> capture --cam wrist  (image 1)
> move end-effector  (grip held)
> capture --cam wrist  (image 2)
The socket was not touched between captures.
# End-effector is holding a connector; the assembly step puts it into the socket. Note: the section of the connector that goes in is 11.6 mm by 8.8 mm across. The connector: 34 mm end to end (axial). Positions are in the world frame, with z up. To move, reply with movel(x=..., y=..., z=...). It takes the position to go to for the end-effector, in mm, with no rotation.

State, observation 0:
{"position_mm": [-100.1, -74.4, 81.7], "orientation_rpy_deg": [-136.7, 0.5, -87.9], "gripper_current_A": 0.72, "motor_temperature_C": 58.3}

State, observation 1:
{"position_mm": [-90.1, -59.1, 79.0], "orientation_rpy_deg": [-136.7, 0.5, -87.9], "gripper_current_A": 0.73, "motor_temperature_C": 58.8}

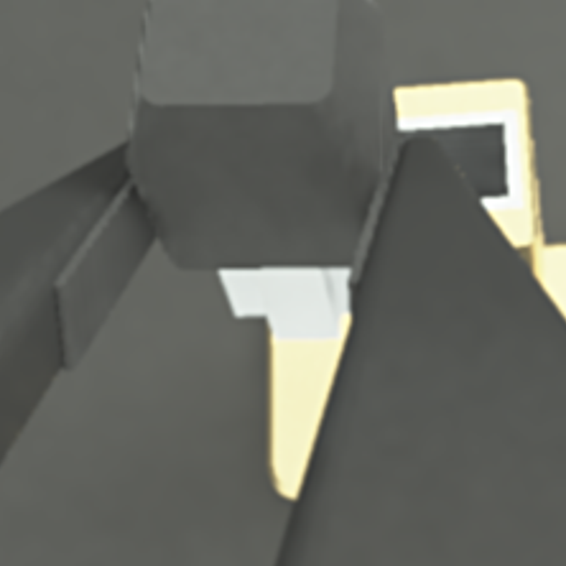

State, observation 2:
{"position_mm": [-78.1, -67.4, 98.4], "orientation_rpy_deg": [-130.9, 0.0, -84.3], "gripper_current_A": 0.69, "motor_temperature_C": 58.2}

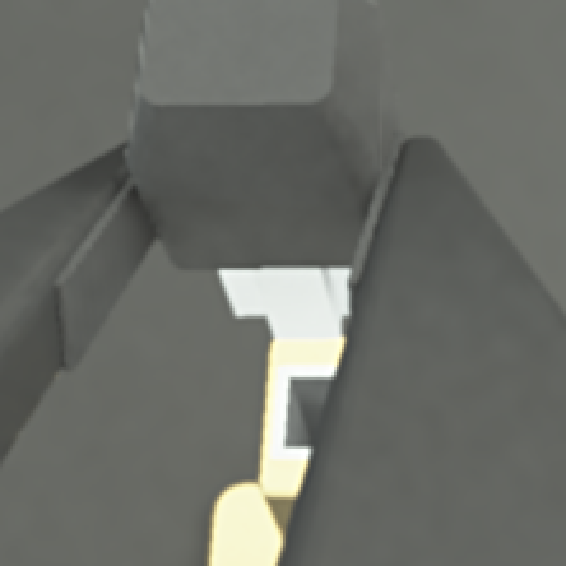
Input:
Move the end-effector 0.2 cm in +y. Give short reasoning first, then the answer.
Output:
Now at [-78.1, -67.4, 98.4]
Move by [0.0, 2.0, 0.0]
x: -78.1 + 0.0 = -78.1
y: -67.4 + 2.0 = -65.4
z: 98.4 + 0.0 = 98.4
=> movel(x=-78.1, y=-65.4, z=98.4)
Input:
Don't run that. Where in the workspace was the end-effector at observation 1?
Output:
[-90.1, -59.1, 79.0]
